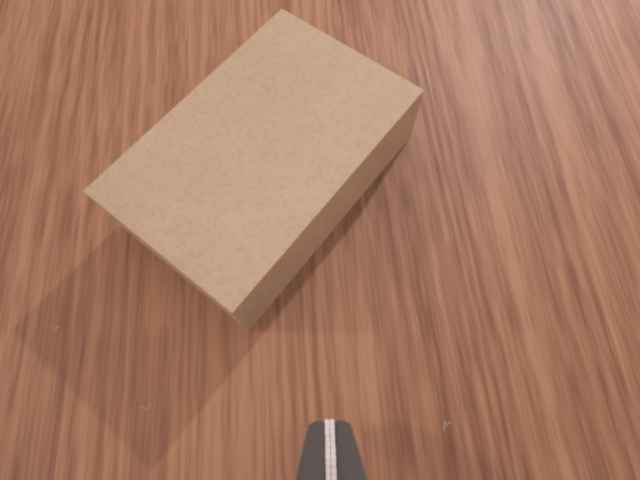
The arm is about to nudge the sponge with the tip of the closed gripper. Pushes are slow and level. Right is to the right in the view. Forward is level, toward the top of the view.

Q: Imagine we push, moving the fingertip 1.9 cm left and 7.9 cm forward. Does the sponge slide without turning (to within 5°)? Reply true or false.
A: false

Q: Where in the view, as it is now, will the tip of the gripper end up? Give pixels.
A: [272, 180]
